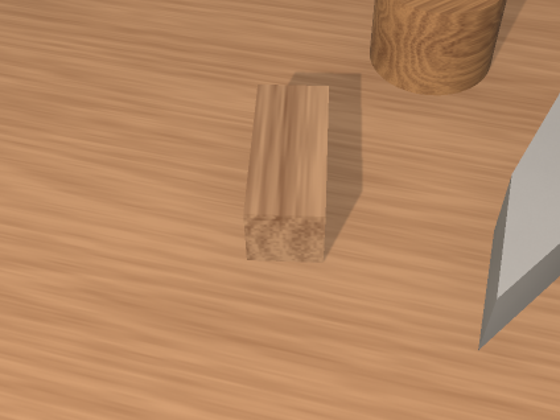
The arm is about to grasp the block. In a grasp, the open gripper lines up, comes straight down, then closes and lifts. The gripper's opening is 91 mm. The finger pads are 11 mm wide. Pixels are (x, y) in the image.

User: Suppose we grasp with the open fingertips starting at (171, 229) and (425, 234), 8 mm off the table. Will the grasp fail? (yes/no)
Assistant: no
